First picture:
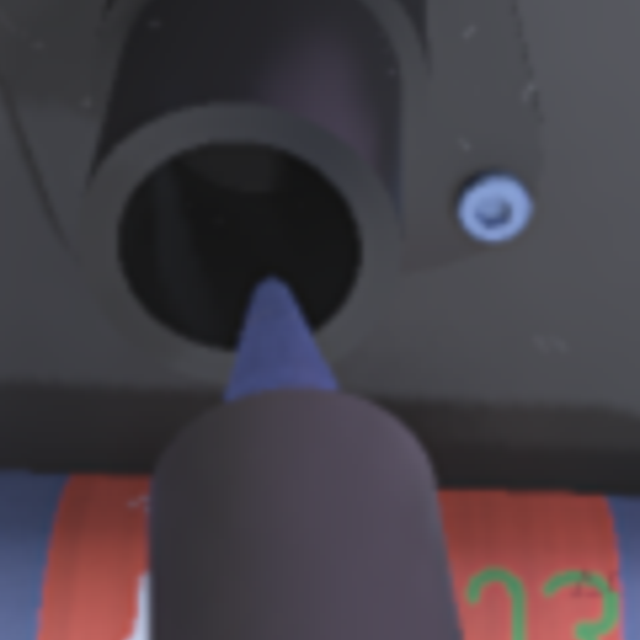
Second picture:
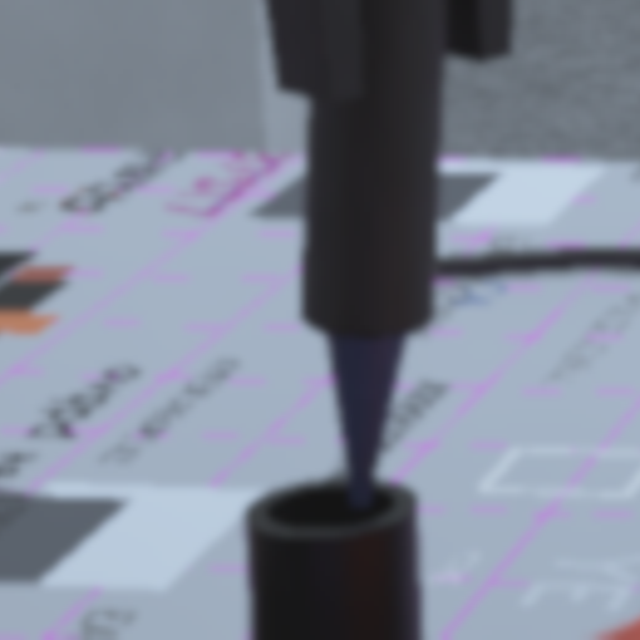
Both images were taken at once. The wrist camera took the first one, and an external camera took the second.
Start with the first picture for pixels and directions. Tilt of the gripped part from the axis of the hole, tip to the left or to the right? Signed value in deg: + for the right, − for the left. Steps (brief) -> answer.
Tip at (271, 294)
30 mm back along its center line: (298, 571)
If it were straight, that would be at (243, 573)
The difference has a component of 54.9 px to the right
At about 17.75 px/mm, that's 54.9 / 17.75 = 3.1 mm
Its tail end leans asin(3.1 / 30) = 6° that way, so its tip points to the left
So: -6
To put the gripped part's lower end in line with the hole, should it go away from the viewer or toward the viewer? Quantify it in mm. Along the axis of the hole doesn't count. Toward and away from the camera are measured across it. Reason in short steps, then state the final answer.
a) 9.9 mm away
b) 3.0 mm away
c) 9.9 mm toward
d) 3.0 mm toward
The first picture: tip at (271, 294), hole at (239, 250)
The second picture: tip at (360, 505), hole at (331, 506)
Let g be the gap along the axis, d the offset away from the first picture's camera, and s the offset to the right in the first picture
s ≈ 2.4 mm
In the first picture it looks 2.7 mm out along the axis: 0.51 g + 0.86 d - 0.01 s = 2.7
In the second picture it looks -0.2 mm out along the axis: 0.94 g - 0.29 d + 0.16 s = -0.2
Solving: g = 0.3 mm, d = 3.0 mm
So: d
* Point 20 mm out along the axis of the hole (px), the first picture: (218, 420)
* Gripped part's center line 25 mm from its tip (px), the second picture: (367, 307)
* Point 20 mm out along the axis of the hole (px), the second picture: (323, 351)
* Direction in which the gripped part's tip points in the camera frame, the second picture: [-0.04, 1.00, 0.01]
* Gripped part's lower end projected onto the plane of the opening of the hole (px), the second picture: (360, 507)
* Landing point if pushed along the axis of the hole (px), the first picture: (271, 292)
